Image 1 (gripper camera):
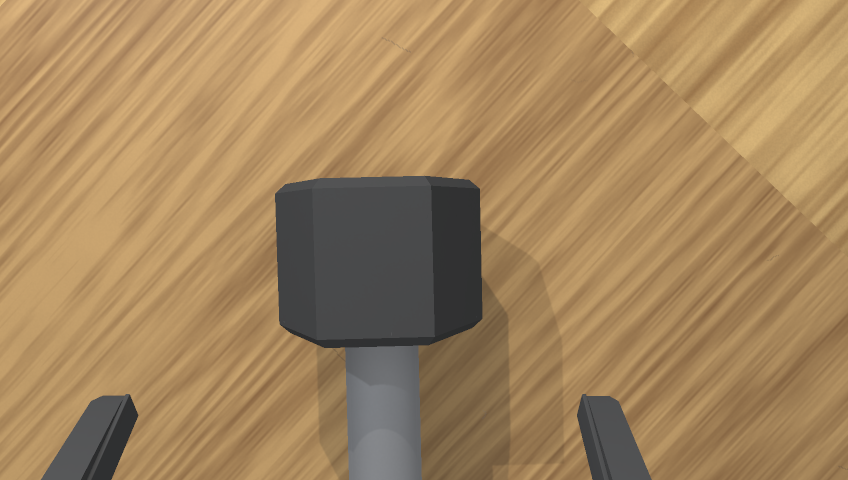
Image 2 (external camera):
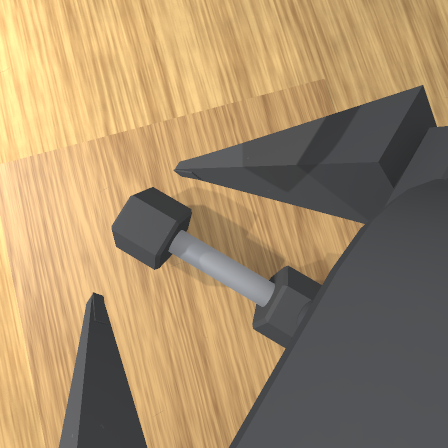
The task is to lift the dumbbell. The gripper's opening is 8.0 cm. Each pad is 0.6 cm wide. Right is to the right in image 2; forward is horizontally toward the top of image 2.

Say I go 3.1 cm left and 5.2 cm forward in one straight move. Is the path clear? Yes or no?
Yes
